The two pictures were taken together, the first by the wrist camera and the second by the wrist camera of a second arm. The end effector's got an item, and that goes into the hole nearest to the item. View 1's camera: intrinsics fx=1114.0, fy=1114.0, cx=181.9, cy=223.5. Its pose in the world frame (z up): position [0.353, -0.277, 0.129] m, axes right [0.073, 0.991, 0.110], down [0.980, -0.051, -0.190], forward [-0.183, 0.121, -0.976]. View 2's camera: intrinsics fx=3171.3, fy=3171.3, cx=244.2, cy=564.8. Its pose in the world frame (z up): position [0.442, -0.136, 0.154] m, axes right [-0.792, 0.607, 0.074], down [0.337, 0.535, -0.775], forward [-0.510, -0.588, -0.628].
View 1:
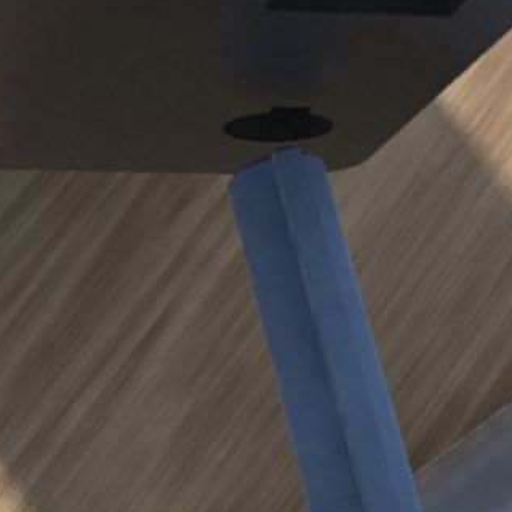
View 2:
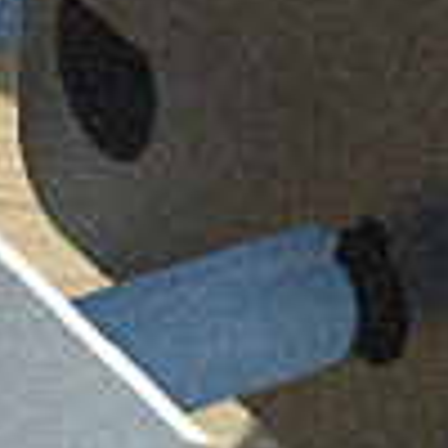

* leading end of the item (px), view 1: (273, 170)
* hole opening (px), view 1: (277, 127)
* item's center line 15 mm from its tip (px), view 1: (321, 348)
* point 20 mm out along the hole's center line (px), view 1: (283, 373)
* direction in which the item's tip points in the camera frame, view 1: [-0.22, -0.92, 0.31]
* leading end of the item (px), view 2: (313, 301)
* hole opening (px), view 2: (366, 298)
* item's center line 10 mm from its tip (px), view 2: (202, 339)
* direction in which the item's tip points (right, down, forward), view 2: [0.68, -0.28, 0.67]
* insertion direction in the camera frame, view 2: [0.83, -0.30, 0.47]
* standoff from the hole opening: 3.7 mm
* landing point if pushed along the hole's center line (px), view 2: (362, 286)
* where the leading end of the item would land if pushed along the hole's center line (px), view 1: (272, 125)
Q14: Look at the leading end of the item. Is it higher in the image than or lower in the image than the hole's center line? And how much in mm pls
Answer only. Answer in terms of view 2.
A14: higher, 0.8 mm
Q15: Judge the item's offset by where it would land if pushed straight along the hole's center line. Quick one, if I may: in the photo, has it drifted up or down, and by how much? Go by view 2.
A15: Up, 0.8 mm
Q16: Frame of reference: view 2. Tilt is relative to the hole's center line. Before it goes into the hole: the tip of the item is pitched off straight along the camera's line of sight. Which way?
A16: Away from the lens
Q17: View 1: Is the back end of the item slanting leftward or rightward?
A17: It slants rightward.
